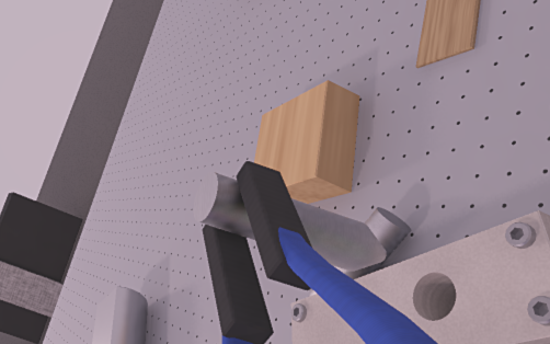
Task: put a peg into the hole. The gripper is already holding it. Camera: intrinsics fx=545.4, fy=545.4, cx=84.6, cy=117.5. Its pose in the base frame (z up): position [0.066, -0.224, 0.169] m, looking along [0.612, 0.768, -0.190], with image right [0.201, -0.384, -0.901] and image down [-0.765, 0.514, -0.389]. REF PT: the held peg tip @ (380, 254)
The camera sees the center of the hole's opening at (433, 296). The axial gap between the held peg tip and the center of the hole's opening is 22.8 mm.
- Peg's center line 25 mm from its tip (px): (301, 228)
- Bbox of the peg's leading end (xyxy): [375, 247, 386, 262]
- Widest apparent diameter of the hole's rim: 49 px
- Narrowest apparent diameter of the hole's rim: 43 px
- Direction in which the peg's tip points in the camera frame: [0.94, 0.32, 0.13]
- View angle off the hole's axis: 43°
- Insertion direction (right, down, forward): [0.90, 0.39, 0.19]
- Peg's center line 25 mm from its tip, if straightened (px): (306, 223)
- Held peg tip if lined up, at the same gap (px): (370, 269)
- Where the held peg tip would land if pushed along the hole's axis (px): (444, 282)

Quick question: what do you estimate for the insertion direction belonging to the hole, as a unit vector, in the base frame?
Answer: [0.00, 0.00, -1.00]

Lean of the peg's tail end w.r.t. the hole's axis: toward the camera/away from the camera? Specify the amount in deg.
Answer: Away, 4°

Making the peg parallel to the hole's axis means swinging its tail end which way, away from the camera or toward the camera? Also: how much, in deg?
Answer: Toward, 4°

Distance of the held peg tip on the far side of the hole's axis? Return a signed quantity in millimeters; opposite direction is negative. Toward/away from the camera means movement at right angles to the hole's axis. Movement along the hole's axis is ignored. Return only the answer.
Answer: -1.6

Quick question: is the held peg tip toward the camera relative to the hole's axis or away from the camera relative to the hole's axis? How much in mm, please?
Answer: Toward, 1.6 mm

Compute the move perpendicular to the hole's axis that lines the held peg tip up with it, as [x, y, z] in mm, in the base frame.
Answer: [-3.0, 4.2, 0.0]

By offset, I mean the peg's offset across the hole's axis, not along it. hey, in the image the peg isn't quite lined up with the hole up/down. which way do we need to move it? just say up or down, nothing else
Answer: down

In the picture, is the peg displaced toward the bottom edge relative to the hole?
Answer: No

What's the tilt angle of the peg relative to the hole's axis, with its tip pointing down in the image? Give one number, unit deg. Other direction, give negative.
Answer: -4

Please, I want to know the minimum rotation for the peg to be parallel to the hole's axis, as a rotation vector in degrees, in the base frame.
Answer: [6, 1, 0]

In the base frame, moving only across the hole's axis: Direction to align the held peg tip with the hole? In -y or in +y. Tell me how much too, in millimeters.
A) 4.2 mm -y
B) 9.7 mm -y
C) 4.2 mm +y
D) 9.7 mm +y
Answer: C
